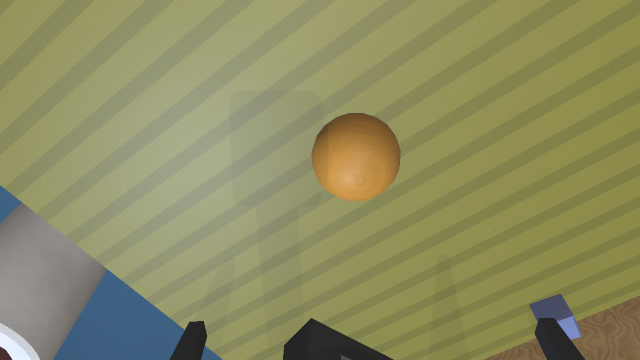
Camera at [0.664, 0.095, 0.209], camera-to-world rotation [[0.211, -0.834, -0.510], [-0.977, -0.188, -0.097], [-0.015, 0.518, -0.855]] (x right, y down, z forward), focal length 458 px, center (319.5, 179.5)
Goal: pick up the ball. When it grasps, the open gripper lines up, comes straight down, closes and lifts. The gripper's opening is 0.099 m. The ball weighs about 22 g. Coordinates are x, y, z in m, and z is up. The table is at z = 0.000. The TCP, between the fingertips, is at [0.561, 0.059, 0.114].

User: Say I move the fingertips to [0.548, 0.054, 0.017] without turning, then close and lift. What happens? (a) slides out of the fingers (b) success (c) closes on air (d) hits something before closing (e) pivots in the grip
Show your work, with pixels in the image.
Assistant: Open fingertips: [257, 191] and [457, 187]
Their height above the table: 0.017 m
Way in: clear.
The fingers overlap it by 0.016 m from their tips.
They meet a corner or a slope.
That's too steep for friction to hold.
Answer: a

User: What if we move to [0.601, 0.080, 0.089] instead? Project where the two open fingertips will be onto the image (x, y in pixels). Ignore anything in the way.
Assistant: [166, 159] and [498, 153]

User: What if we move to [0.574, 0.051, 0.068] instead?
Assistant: [257, 209] and [524, 205]

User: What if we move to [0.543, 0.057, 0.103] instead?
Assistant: [213, 335] and [505, 333]
